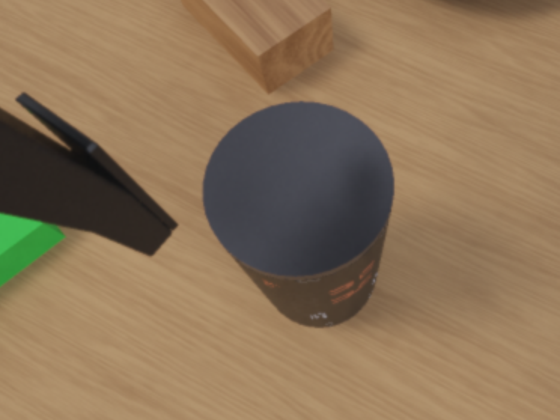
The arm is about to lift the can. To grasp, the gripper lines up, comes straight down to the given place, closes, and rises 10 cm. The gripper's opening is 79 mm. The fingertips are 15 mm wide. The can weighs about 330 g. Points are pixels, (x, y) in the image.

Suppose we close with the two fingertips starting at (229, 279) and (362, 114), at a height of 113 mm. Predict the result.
It's held firmly, and lifts cleanly.
